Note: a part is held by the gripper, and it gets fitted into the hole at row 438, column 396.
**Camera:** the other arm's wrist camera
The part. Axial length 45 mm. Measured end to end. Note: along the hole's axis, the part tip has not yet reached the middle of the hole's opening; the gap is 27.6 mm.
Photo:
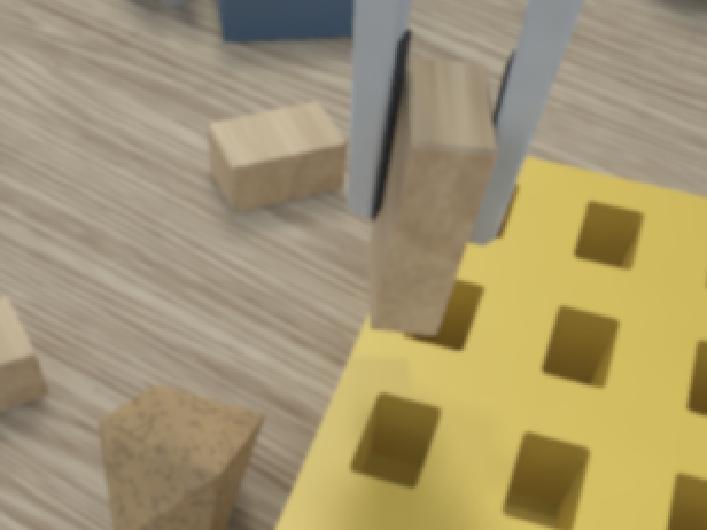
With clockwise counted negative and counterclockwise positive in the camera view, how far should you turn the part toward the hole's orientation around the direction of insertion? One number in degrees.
-18°
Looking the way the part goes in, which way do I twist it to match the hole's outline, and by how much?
Clockwise, 18°
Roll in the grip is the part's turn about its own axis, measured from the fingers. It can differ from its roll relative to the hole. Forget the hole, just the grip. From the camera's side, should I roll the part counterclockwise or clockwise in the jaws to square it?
clockwise
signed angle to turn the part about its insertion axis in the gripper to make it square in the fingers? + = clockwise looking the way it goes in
+18°
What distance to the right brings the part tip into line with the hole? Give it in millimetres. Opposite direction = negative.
6.3
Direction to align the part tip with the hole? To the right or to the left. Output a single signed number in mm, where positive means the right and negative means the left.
6.3
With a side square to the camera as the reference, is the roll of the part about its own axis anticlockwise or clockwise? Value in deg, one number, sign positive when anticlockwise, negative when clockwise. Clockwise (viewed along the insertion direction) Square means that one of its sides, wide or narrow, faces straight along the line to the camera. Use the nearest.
13
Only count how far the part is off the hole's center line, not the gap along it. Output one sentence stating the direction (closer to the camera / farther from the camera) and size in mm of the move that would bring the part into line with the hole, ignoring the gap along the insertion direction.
Move it 21.7 mm closer to the camera.
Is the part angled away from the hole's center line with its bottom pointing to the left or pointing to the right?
Left
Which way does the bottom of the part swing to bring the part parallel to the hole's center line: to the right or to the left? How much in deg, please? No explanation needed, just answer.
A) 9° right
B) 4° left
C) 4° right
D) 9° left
C
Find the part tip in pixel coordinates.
(400, 293)
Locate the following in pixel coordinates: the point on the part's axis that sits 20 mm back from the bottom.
(420, 219)
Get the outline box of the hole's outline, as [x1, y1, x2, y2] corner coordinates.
[347, 391, 443, 489]
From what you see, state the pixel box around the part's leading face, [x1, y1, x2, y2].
[369, 253, 433, 335]
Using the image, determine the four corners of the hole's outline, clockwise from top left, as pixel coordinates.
(379, 391), (443, 408), (415, 489), (347, 470)
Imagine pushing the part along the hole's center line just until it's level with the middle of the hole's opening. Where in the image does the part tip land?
(385, 377)
